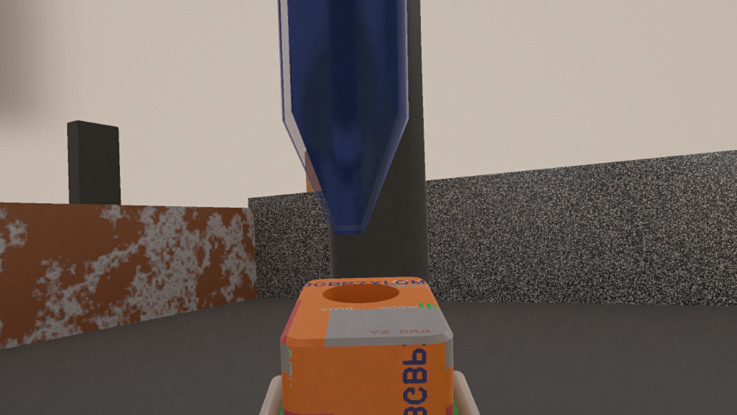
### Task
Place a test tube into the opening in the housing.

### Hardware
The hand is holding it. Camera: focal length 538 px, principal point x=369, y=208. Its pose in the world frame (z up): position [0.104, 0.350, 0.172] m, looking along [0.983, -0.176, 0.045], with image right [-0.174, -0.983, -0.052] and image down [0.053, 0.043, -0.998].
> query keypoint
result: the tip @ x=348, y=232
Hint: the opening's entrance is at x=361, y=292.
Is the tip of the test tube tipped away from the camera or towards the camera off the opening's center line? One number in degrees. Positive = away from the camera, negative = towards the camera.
0
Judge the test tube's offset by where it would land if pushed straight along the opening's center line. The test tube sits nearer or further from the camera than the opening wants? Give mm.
Nearer, 46.8 mm.
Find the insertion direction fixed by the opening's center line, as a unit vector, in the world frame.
[0.14, 0.00, -0.99]
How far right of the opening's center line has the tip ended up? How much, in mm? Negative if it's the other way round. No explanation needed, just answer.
-1.3
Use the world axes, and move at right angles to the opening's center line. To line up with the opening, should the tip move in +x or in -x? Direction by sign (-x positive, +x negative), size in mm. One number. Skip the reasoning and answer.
-45.6
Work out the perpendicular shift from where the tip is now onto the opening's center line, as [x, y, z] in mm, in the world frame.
[45.6, -8.4, 6.6]
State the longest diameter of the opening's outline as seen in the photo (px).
77 px
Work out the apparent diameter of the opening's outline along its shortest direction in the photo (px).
20 px
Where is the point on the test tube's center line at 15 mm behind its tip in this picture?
x=344, y=67
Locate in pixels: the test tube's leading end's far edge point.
x=348, y=230
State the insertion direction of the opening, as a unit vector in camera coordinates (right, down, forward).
[0.02, 1.00, 0.10]
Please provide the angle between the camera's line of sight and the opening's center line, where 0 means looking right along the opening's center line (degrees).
76 degrees
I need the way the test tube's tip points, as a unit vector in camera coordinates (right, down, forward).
[0.02, 1.00, 0.10]
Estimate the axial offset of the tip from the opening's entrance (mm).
17.8 mm
